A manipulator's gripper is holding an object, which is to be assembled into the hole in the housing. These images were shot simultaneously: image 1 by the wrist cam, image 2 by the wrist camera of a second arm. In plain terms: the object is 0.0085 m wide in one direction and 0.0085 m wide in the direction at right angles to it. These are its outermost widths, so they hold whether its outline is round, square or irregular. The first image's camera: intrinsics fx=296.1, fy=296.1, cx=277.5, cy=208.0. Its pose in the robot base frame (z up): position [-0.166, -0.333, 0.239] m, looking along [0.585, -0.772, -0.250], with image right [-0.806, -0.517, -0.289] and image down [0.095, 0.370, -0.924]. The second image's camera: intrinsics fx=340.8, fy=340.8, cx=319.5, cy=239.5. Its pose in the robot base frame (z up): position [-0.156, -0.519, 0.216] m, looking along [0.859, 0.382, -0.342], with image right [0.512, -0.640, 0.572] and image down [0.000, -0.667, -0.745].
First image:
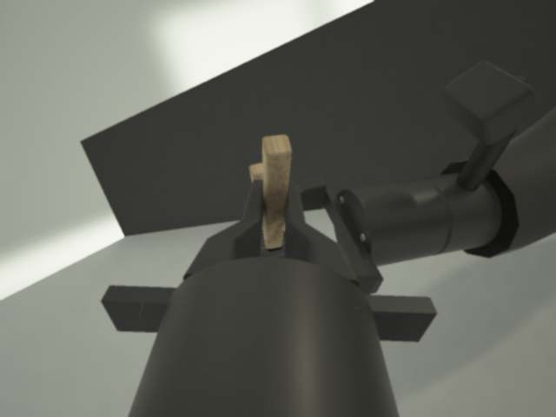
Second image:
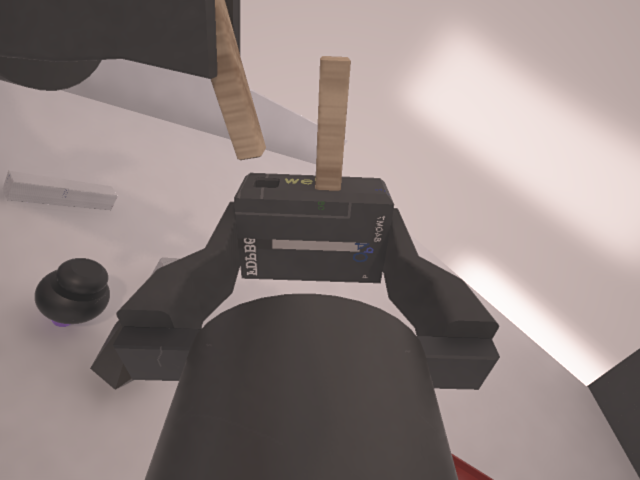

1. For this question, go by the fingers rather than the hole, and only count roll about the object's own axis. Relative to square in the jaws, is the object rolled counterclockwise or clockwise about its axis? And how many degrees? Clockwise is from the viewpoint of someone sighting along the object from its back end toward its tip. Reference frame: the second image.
Counterclockwise, 12 degrees
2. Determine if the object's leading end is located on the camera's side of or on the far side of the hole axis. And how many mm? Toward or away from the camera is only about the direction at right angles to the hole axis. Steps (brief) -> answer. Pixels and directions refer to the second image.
The second image: tip at (252, 154), hole at (266, 182)
The first image: tip at (272, 240), hole at (274, 244)
Let g be the gap along the axis, d the offset away from the second image's camera, and s the offset to the right in the second image
s ≈ -4.1 mm
In the second image it looks 9.0 mm out along the axis: 0.93 g + 0.37 d + 0.01 s = 9.0
In the first image it looks -0.4 mm across the axis (right is positive): -0.96 d - 0.29 s = -0.4
Solving: g = 9.1 mm, d = 1.7 mm
So: Far side, 1.7 mm
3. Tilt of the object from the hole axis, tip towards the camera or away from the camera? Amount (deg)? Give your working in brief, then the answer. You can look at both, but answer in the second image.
If it were straight, the object would be seen about 72° from end-on
It's seen about 72° from end-on
Its back end leans 72 - 72 = 0°
So: 0 degrees
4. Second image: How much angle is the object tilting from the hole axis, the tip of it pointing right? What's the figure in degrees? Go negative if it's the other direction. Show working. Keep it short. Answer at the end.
Tip at (252, 154)
30 mm back along its center line: (220, 51)
If it were straight, that would be at (245, 48)
The difference has a component of 25.7 px left
At about 3.71 px/mm, that's 25.7 / 3.71 = 6.9 mm
Its back end leans asin(6.9 / 30) = 13° that way, so its tip points right
So: 13
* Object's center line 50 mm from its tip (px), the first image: (275, 183)
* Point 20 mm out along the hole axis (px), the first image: (270, 220)
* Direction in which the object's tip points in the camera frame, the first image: [-0.03, 0.53, 0.85]
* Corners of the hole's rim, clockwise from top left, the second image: (255, 177), (280, 178), (278, 188), (251, 187)
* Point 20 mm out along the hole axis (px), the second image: (263, 121)
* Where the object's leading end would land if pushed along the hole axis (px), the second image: (254, 181)
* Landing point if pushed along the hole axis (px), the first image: (274, 251)
